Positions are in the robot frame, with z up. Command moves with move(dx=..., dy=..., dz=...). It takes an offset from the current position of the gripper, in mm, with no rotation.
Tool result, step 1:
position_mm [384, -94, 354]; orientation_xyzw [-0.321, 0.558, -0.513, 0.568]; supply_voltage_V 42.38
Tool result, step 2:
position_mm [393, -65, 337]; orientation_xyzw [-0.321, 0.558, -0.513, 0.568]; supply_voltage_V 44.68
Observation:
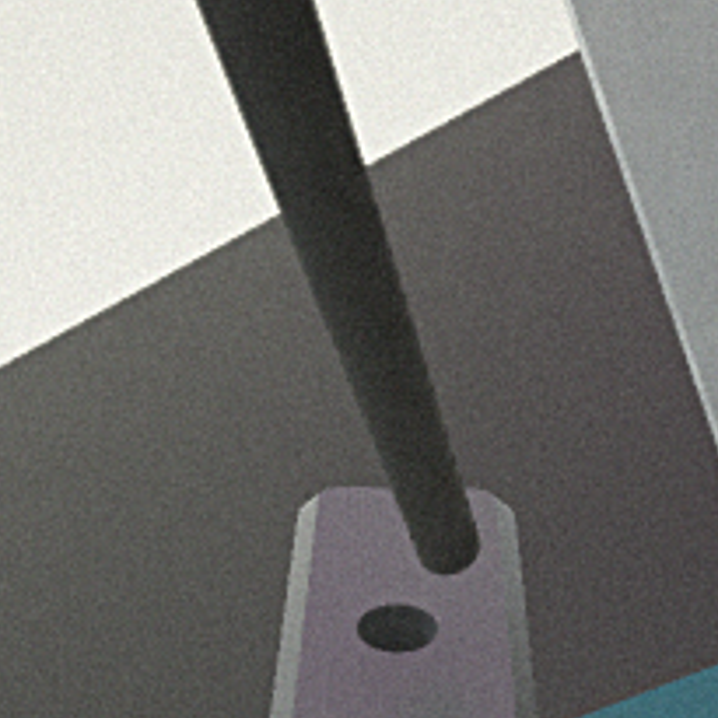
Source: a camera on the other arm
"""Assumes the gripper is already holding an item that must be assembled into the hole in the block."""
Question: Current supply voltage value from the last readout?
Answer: 44.68 V
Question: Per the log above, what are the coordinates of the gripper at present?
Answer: [393, -65, 337]
